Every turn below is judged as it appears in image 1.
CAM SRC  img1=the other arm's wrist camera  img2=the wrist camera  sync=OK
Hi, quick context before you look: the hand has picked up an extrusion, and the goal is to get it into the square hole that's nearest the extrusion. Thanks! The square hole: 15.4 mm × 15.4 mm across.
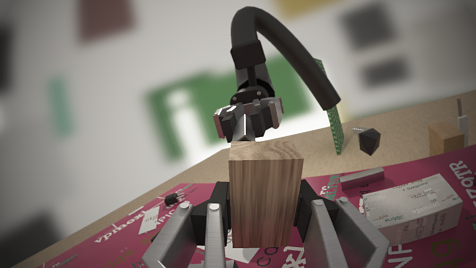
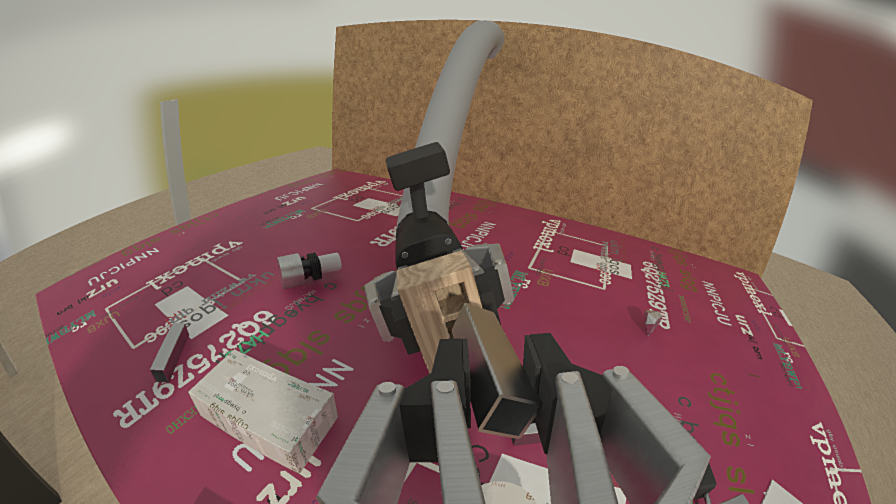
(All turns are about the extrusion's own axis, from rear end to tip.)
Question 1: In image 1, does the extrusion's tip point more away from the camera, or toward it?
Toward
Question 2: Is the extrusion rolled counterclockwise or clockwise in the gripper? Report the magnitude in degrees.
Counterclockwise, 26°
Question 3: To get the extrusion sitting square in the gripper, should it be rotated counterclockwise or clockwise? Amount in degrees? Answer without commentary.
Clockwise, 26°
